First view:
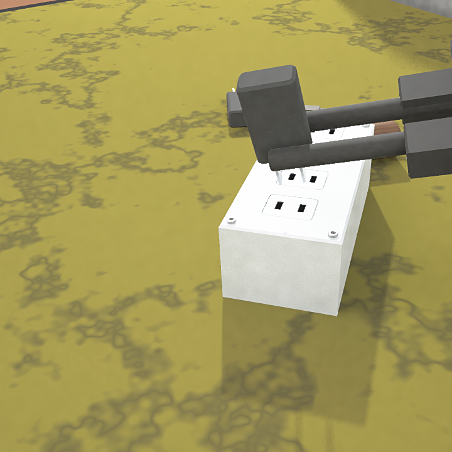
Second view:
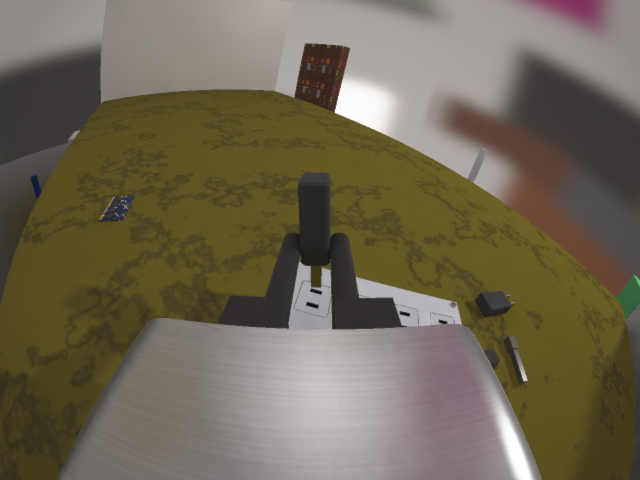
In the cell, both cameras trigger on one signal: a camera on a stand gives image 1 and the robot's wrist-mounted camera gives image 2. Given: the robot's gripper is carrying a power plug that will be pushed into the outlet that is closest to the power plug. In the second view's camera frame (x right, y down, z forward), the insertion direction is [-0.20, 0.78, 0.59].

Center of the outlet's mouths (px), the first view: (290, 206)
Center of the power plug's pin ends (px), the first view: (292, 180)
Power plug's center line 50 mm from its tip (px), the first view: (272, 102)
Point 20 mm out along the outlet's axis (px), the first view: (290, 174)
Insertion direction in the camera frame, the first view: [0.04, 0.83, 0.56]
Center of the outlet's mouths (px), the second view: (314, 298)
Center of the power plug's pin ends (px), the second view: (316, 281)
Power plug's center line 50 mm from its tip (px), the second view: (315, 203)
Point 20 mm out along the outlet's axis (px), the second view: (320, 277)
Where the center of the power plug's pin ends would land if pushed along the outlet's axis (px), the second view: (311, 299)
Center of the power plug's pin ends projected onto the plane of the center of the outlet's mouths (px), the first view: (292, 208)
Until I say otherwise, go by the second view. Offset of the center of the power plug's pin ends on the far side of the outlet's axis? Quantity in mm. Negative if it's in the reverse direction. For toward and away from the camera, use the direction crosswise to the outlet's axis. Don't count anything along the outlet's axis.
-1.4
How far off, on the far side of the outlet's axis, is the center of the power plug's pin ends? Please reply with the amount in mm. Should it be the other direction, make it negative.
-1.4
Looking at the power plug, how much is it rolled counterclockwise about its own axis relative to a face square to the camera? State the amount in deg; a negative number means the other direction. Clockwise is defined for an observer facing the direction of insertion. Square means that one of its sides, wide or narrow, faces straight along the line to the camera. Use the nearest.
-2
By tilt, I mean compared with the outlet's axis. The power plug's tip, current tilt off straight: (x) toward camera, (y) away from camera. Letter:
x
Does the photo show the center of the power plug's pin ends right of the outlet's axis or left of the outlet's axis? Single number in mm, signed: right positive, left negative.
-1.6
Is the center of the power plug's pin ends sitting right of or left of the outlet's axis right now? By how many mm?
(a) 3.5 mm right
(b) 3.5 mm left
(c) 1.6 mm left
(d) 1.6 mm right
c
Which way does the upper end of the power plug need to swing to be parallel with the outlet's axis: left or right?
Right
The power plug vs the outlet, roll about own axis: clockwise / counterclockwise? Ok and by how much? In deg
Counterclockwise, 8°
